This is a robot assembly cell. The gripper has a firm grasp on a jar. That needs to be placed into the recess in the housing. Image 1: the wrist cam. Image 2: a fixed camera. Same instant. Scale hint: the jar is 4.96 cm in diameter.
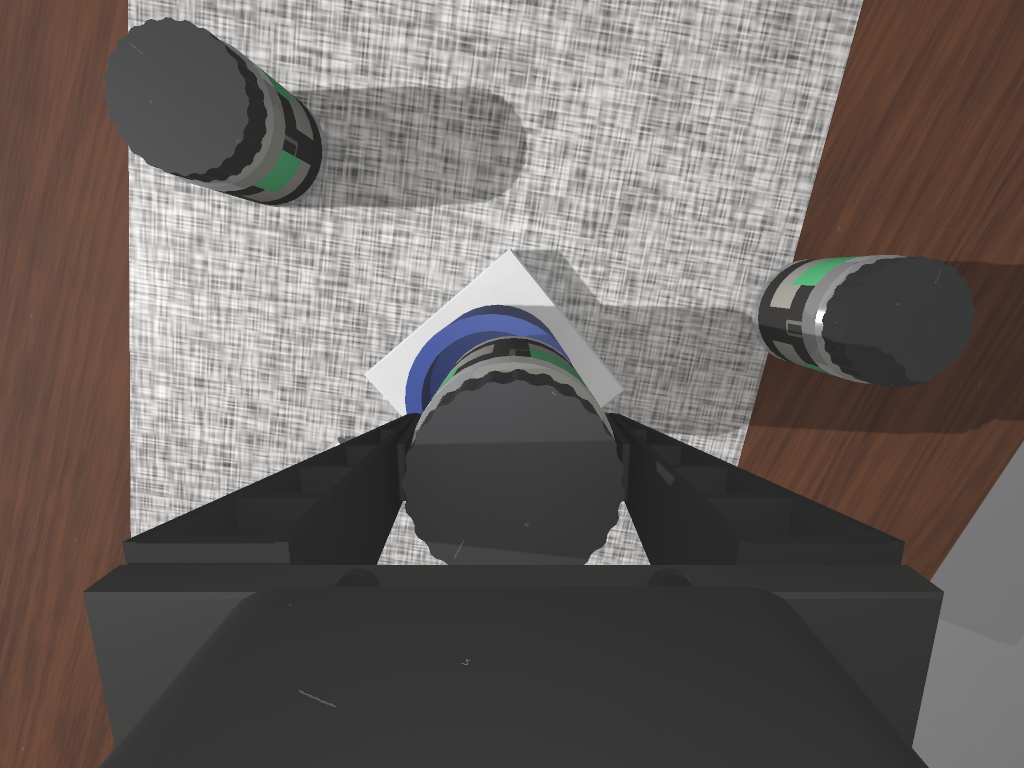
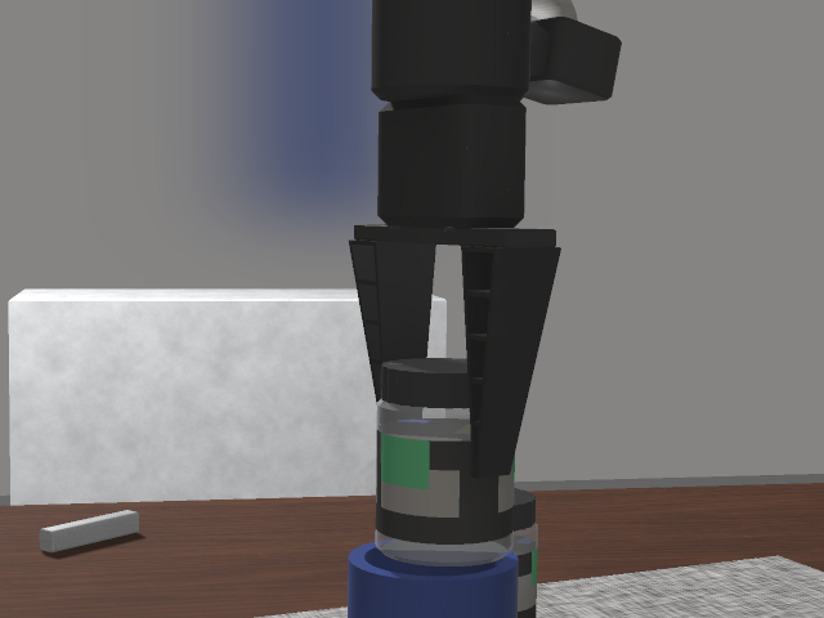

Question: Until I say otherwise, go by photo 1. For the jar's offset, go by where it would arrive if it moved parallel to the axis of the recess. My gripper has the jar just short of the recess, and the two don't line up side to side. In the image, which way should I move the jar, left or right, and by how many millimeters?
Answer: Left, 7 mm
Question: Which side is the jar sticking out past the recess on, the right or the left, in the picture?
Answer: right
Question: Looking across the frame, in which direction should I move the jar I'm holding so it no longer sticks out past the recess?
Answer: To the left.
